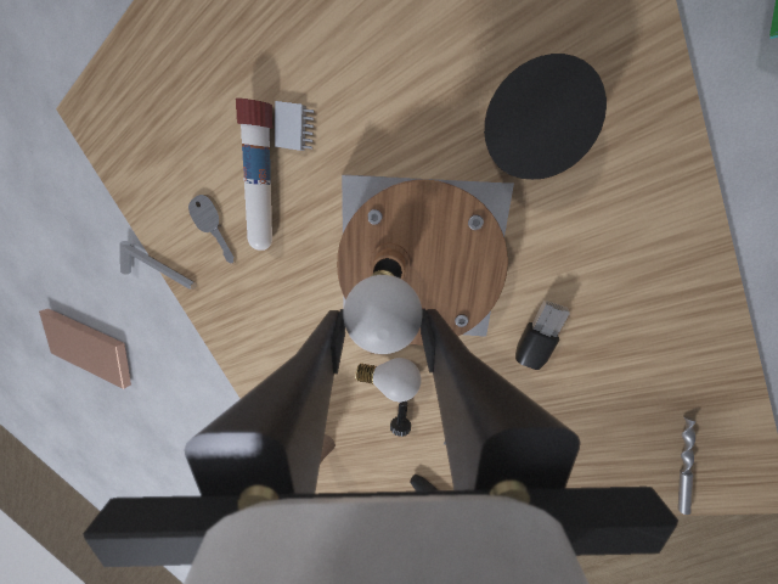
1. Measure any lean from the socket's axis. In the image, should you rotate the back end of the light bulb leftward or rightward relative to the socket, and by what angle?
Leftward, 6°

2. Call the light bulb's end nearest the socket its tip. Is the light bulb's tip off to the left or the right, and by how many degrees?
The left, 6°

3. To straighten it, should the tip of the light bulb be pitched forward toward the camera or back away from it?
The tip should be pitched back away from the camera.

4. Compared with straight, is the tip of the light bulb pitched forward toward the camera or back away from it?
The tip is pitched forward toward the camera.

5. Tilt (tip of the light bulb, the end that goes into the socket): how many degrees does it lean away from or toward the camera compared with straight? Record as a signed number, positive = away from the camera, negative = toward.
-2°

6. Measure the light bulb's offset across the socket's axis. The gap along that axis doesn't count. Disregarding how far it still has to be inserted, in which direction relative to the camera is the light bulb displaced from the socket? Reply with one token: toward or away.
away

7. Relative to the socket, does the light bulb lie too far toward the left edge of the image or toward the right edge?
It lies too far toward the left edge.

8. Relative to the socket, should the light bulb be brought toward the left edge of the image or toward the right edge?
It should be brought toward the right edge.
